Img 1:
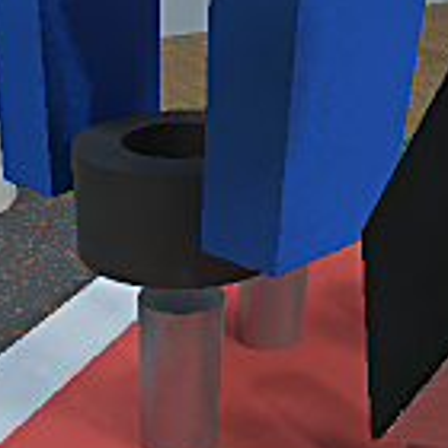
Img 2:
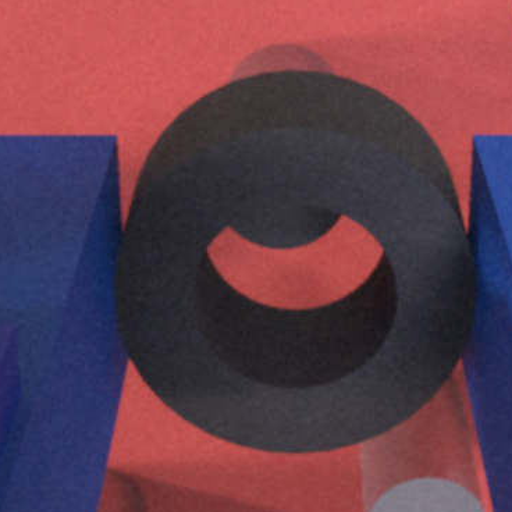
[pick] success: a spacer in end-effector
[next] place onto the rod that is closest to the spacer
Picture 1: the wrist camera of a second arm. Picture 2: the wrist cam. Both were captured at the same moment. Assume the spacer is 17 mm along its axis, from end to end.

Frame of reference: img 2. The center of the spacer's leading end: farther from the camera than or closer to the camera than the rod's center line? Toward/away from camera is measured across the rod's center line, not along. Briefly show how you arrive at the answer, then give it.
Img 2: leading end at [295, 226], rod at [281, 188]
Img 1: leading end at [181, 247], rod at [181, 295]
Let g be the gap along the axis, d the offset away from img 2's camera, and s the offset to the right in img 2
s ≈ 1.5 mm
In img 2 it looks 3.9 mm out along the axis: 0.38 g + 0.93 d - 0.01 s = 3.9
In img 1 it looks 7.5 mm out along the axis: 0.91 g + 0.28 d + 0.29 s = 7.5
Solving: g = 7.4 mm, d = 1.2 mm
Final answer: Farther

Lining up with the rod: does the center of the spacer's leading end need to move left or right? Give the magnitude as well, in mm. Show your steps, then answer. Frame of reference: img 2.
Leading end at [295, 226], rod at [281, 188]
Gap along the axis ≈ 7.3 mm
Pushed straight on, it lands at [295, 198]
Its miss has a component of 13.9 px right
Scale that way ≈ 9.46 px/mm
Offset = 13.9 / 9.46 = 1.5 mm
Final answer: 1.5 mm left

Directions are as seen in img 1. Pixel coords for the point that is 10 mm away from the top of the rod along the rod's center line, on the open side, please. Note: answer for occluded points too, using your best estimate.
[182, 235]

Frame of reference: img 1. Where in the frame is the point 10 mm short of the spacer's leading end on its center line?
[182, 183]

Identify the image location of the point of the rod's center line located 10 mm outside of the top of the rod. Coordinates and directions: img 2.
[280, 226]

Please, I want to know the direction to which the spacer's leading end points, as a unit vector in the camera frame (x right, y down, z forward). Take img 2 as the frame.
[0.00, -0.43, 0.90]

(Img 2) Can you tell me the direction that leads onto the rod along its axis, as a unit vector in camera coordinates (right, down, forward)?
[0.00, -0.43, 0.90]

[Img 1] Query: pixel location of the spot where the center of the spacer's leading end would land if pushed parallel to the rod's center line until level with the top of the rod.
[180, 290]
